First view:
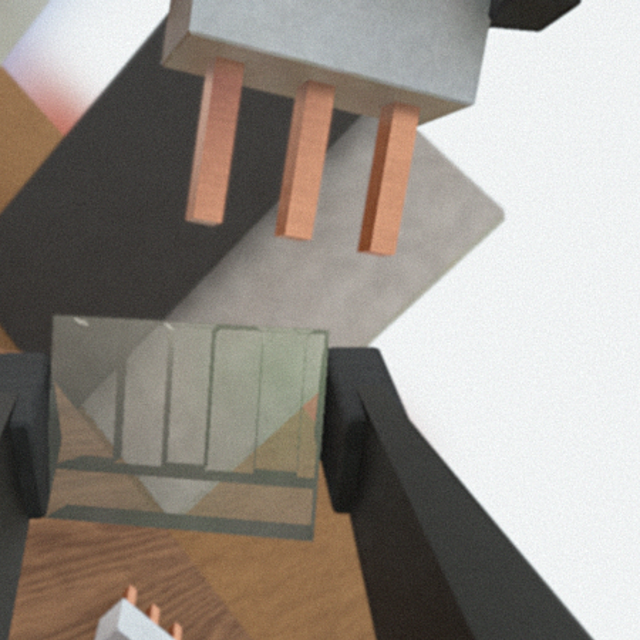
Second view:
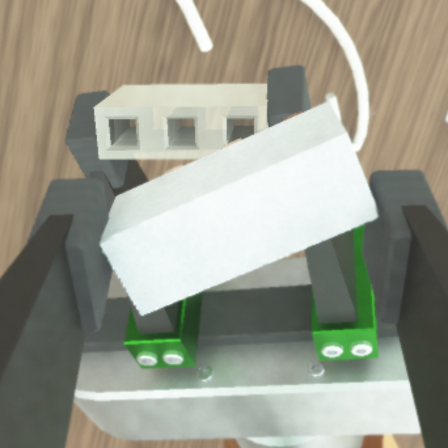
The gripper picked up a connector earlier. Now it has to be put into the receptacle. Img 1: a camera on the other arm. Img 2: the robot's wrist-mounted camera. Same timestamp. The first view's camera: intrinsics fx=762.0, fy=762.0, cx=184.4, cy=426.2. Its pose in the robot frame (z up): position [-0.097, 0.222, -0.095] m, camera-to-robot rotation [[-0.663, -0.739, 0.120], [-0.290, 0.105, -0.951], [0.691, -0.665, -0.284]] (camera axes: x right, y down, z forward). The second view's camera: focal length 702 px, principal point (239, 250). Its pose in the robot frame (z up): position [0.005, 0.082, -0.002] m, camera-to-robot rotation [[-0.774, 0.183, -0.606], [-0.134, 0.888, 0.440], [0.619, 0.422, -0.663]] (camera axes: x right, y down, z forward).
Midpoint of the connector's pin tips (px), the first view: (292, 238)
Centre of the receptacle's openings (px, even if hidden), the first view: (193, 325)
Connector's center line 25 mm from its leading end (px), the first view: (324, 32)
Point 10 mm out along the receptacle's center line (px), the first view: (198, 248)
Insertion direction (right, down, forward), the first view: [-0.06, 1.00, 0.07]
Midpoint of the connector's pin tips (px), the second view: (236, 150)
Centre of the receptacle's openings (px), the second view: (180, 133)
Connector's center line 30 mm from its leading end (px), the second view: (237, 211)
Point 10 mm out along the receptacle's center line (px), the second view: (172, 145)
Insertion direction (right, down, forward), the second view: [0.08, -0.39, 0.92]
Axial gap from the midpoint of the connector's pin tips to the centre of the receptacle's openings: 11.6 mm
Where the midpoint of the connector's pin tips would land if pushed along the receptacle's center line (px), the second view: (240, 135)
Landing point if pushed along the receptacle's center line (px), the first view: (285, 329)
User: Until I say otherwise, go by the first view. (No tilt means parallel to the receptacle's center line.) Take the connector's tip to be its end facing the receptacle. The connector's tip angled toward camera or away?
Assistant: away
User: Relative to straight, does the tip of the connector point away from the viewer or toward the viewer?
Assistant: away
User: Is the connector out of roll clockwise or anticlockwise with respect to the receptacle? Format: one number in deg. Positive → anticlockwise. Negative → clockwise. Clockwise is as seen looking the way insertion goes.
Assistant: 23
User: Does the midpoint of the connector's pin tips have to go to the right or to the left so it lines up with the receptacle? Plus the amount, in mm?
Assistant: Left, 12.0 mm
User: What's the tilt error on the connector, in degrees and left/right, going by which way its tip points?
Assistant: 5° left
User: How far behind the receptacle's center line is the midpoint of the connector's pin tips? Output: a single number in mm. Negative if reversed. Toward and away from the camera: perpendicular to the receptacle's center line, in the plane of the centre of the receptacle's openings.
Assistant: -1.3
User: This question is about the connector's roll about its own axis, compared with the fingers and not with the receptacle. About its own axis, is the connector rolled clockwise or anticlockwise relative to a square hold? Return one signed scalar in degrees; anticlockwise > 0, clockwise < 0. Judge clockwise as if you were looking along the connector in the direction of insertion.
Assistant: 23
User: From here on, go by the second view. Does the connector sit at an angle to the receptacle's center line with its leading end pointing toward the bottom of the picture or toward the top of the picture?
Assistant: Up
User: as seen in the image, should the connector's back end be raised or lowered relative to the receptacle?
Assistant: it should be raised.
